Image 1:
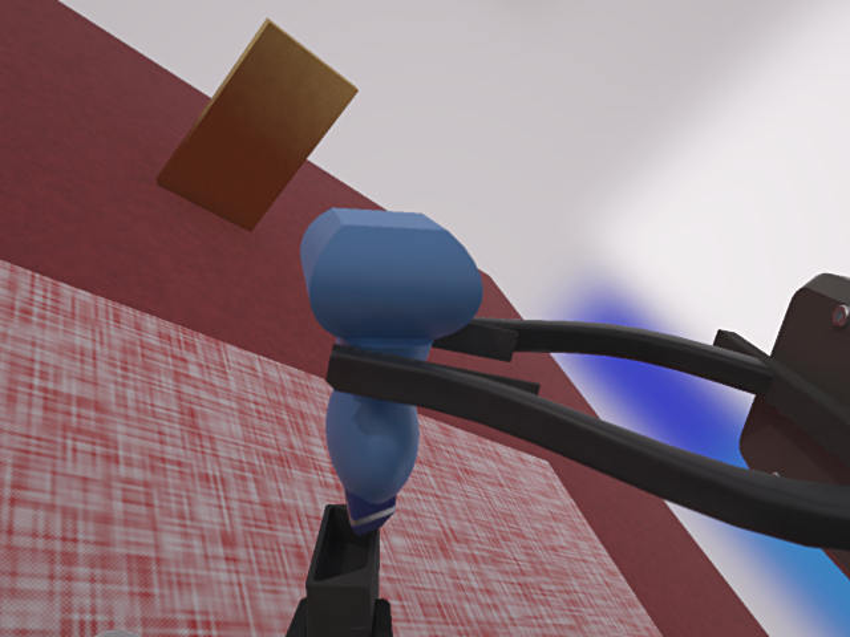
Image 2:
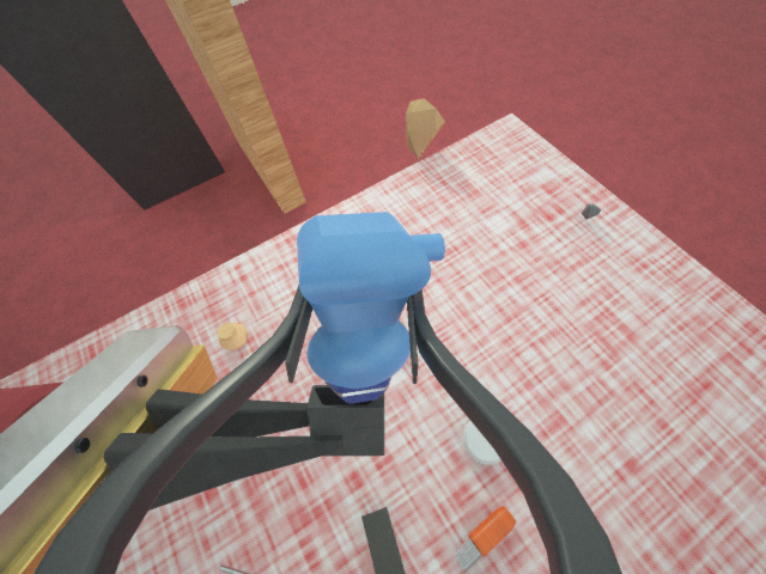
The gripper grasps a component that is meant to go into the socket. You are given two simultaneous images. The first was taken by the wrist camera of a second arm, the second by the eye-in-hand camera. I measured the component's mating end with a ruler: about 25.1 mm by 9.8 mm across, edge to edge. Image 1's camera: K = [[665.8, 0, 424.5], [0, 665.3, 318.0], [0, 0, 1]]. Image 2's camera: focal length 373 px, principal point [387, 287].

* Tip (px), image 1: [365, 513]
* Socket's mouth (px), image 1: [346, 541]
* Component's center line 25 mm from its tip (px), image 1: [372, 407]
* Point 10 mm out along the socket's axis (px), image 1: [345, 500]
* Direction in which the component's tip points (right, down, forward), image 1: [-0.09, 0.96, 0.28]
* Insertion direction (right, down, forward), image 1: [-0.03, 0.96, 0.29]
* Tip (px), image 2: [361, 395]
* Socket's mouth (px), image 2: [347, 395]
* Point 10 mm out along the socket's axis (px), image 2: [345, 373]
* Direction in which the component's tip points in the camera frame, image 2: [-0.01, 0.89, 0.46]
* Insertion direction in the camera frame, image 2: [0.00, 0.91, 0.41]
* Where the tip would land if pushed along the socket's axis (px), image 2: [362, 402]
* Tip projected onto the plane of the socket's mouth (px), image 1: [365, 525]

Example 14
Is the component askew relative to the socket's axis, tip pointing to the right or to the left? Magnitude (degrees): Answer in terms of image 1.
Left, 3.4 degrees

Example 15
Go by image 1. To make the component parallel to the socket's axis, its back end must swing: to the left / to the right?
Left

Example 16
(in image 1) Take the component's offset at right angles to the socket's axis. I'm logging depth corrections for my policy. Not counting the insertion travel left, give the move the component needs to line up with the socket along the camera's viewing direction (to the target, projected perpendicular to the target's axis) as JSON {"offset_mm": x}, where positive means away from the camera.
{"offset_mm": -5.4}

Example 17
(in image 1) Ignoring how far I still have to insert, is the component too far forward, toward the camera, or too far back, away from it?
It's too far back.

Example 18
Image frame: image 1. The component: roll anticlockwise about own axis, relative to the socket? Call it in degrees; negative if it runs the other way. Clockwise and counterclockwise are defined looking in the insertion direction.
12.8

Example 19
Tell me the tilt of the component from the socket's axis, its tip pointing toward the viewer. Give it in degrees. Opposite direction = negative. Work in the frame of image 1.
0.5

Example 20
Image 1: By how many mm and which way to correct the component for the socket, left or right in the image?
4.1 mm left

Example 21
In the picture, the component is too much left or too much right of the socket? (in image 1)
Too much right

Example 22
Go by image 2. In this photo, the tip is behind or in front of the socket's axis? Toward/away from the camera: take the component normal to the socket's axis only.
In front
